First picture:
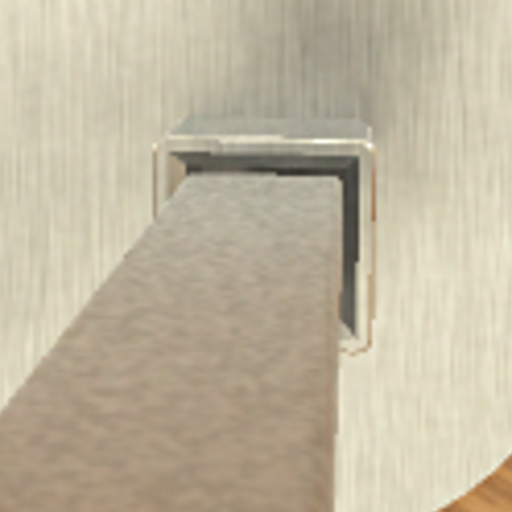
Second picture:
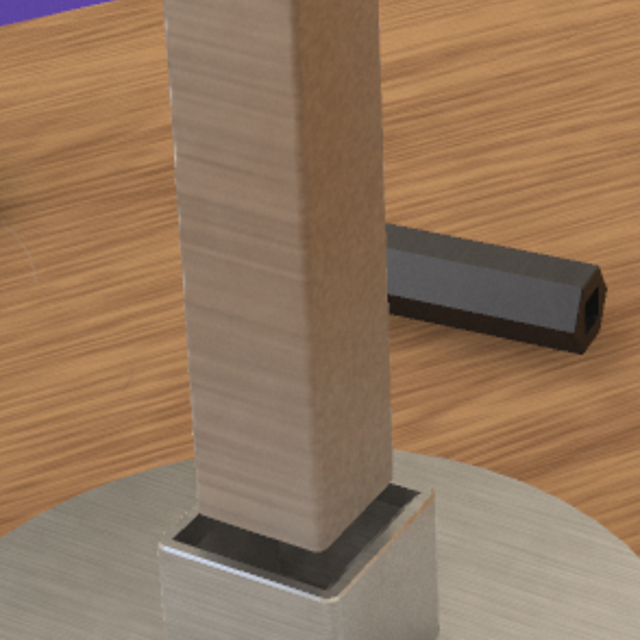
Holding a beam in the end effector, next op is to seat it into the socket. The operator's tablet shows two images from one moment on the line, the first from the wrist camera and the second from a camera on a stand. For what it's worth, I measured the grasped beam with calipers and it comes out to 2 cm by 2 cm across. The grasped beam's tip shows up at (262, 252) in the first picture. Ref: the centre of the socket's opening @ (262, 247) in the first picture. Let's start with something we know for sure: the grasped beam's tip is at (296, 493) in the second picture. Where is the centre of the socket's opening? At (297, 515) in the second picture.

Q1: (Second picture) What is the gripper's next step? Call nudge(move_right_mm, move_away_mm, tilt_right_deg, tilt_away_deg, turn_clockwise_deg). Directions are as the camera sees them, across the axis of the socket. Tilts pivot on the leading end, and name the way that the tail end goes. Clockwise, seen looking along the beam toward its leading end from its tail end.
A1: nudge(0.0, -0.3, 0, 0, 0)
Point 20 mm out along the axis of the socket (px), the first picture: (250, 283)
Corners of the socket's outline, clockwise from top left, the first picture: (183, 167), (344, 170), (341, 324), (183, 320)
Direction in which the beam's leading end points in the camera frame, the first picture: [0.02, 0.00, 1.00]
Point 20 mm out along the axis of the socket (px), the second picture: (290, 392)
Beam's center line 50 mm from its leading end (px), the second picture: (280, 171)
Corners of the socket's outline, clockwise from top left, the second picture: (192, 535), (273, 456), (400, 496), (323, 578)
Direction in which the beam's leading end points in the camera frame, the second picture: [0.01, 0.89, 0.45]
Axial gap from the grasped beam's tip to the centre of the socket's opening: 3.5 mm
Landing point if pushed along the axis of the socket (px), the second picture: (297, 514)
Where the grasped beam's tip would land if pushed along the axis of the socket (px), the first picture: (264, 246)
